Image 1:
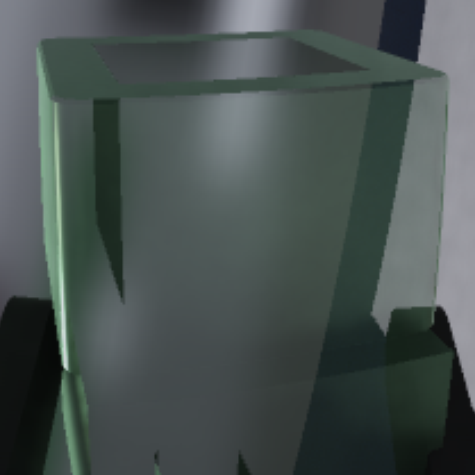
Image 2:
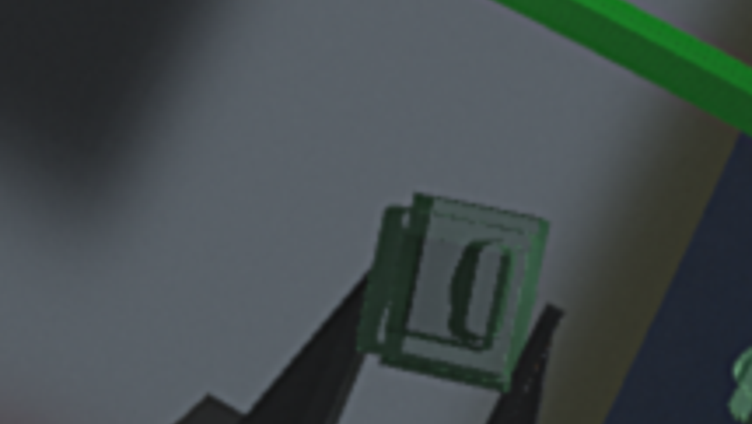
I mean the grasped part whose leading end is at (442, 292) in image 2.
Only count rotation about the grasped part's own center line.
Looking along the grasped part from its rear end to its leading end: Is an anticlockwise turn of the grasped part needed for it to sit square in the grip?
yes
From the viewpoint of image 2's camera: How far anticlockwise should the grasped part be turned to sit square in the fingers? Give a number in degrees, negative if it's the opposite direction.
-15.5
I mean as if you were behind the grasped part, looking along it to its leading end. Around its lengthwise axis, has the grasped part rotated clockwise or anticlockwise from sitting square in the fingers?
clockwise
